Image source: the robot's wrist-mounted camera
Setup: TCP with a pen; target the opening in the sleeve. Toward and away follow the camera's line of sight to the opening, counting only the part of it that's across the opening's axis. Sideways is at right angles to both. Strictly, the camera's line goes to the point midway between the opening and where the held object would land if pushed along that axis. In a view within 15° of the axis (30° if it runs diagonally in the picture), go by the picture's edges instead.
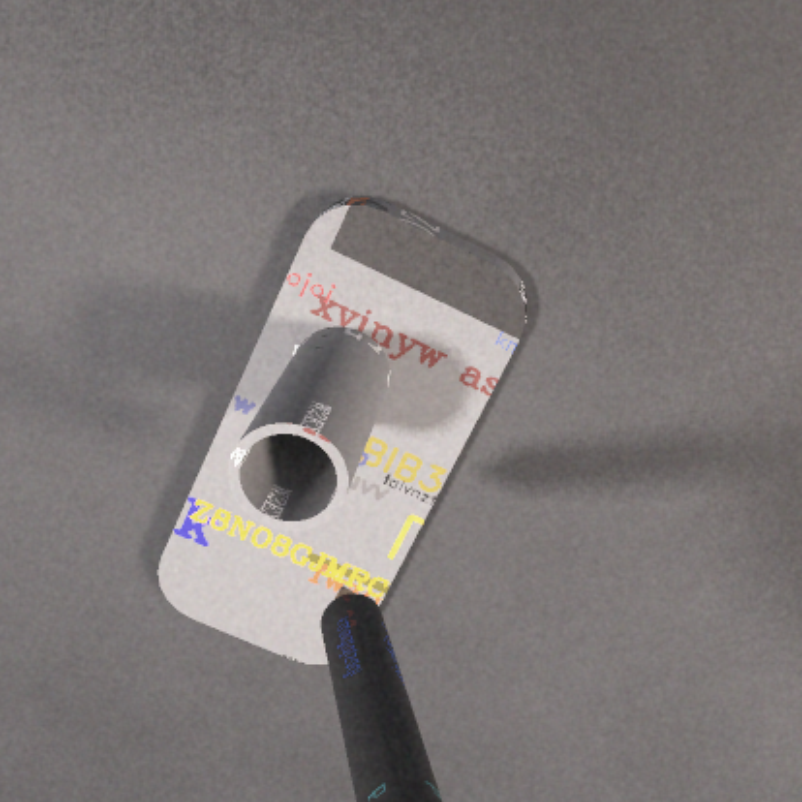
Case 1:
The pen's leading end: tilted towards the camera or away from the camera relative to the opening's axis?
away
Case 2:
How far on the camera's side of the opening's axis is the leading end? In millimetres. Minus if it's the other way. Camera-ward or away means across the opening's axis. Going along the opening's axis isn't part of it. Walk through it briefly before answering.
Leading end at (343, 588), opening at (288, 478)
Gap along the axis ≈ 0.3 mm
Pushed straight in, it lands at (343, 587)
Its miss has a component of 83.4 px away from the camera
Scale that way ≈ 6.02 px/mm
Offset = 83.4 / 6.02 = 13.9 mm
=> -13.9
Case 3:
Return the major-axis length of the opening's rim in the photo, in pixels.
99 px
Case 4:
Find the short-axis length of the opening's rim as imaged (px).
86 px
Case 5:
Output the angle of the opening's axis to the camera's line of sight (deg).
29 degrees
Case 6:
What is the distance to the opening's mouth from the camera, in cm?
17.9 cm
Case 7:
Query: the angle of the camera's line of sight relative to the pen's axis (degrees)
24 degrees
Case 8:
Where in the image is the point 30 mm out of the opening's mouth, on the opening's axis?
(233, 587)
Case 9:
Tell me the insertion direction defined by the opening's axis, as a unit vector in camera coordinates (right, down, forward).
[-0.02, -0.36, 0.93]
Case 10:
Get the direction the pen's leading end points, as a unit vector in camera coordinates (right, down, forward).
[-0.30, -0.23, 0.93]
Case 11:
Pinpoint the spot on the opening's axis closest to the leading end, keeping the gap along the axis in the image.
(287, 479)
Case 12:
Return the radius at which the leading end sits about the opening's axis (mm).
19.3 mm
